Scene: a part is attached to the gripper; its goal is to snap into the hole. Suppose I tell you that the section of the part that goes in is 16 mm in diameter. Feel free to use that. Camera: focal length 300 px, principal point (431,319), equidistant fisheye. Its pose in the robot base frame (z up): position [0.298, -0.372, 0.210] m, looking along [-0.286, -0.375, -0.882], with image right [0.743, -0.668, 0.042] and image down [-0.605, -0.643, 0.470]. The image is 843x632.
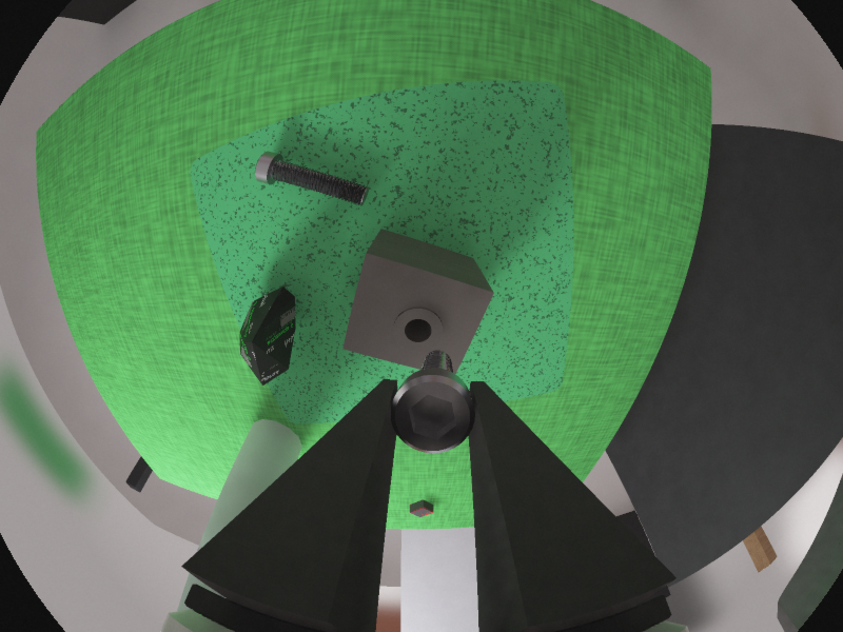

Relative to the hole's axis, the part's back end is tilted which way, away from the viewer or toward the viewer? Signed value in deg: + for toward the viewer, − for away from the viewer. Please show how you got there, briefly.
Tip at (437,363)
50 mm back along its center line: (435,385)
If it were straight, that would be at (444,430)
The difference has a component of 36.4 px toward the viewer
At about 1.64 px/mm, that's 36.4 / 1.64 = 22.2 mm
Its back end leans asin(22.2 / 50) = 26° that way, so its tip points away from the viewer
Answer: +26
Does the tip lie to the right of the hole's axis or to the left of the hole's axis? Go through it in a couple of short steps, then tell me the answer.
Tip at (437,363), hole at (418,330)
Gap along the axis ≈ 20.0 mm
Pushed straight in, it lands at (435,344)
Its miss has a component of 16.9 px to the right
Scale that way ≈ 1.62 px/mm
Offset = 16.9 / 1.62 = 10.4 mm
Answer: right
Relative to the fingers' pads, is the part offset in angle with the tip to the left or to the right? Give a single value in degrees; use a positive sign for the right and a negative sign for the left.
+1
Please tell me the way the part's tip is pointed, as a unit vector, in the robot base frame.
[-0.24, -0.38, -0.90]
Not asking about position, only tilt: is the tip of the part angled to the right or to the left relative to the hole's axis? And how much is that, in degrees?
right, 3 degrees
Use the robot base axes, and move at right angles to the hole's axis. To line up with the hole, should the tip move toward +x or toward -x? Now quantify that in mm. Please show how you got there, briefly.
Move to the right ≈ -10.4 mm, along [0.77, -0.64, 0.00]
Move away from the viewer ≈ -10.5 mm, along [-0.64, -0.77, 0.00]
x: -10.4 × 0.77 + -10.5 × -0.64 = -1.3 mm
Answer: -x, 1.3 mm
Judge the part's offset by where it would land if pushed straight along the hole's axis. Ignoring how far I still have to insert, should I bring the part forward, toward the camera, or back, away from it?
I should bring it forward.
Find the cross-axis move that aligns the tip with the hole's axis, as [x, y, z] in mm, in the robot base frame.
[-1.3, 14.7, 0.0]
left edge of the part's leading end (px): (425,364)
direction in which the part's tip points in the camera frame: [0.04, -0.03, 1.00]
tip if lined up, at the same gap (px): (418,349)
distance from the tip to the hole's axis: 14.8 mm
